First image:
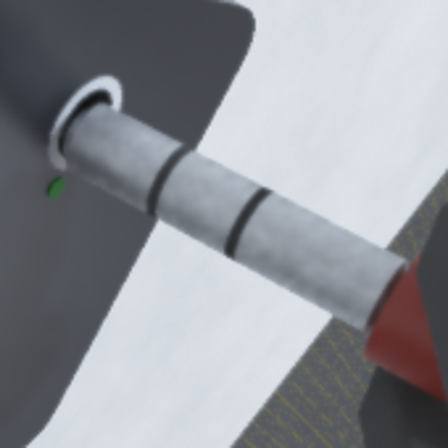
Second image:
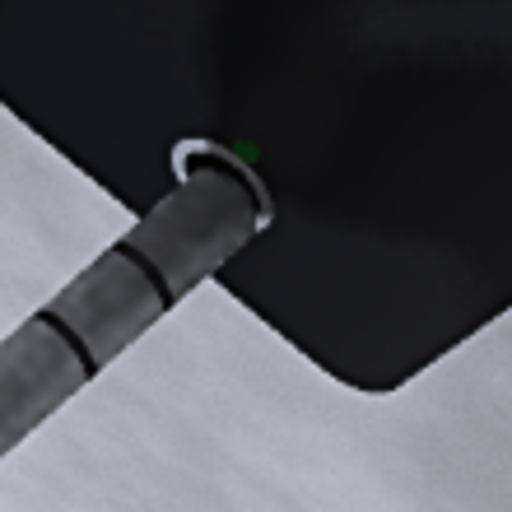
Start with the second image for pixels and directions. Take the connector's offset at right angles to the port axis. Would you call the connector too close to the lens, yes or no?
Yes

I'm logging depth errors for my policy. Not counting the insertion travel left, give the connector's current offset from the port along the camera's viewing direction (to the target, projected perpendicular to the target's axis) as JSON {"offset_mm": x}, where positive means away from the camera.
{"offset_mm": -0.7}

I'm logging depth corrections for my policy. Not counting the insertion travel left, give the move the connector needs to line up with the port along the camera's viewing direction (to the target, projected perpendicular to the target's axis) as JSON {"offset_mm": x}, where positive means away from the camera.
{"offset_mm": 0.7}

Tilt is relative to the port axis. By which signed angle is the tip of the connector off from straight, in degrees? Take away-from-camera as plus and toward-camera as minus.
-4°

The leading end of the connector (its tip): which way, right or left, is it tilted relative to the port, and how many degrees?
Right, 7°

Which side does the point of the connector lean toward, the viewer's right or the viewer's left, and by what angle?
The viewer's right, 7°

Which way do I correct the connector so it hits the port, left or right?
left
